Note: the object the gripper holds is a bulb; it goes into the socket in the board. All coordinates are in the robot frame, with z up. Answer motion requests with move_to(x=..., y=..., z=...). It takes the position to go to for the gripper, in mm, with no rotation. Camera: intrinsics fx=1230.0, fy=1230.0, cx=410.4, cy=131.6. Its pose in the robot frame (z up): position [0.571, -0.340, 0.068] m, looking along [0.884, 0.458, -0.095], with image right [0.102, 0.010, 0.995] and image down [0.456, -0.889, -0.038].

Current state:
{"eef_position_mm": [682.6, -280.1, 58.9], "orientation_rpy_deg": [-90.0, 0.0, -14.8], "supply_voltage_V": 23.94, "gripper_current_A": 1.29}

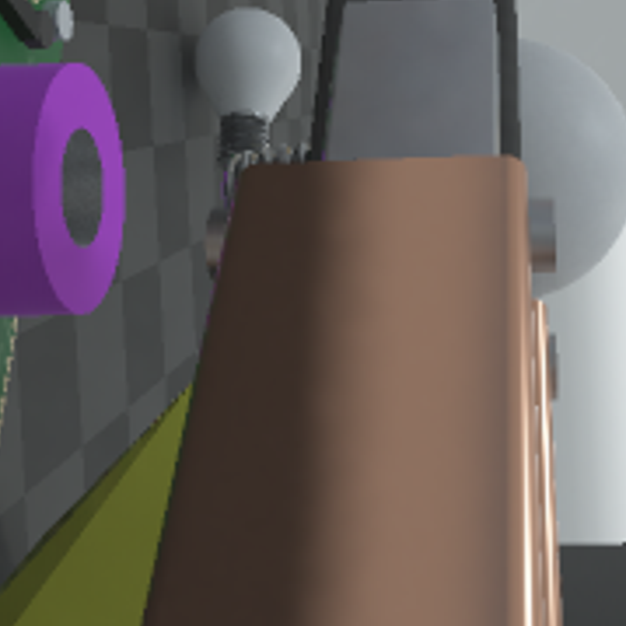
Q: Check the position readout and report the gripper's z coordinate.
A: 58.9

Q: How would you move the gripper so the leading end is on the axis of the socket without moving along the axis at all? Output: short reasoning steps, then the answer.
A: Now at [682.6, -280.1, 58.9]
Move by [0.1, 3.2, 0.0]
x: 682.6 + 0.1 = 682.7
y: -280.1 + 3.2 = -276.9
z: 58.9 + 0.0 = 58.9
Answer: move_to(x=682.7, y=-276.9, z=58.9)
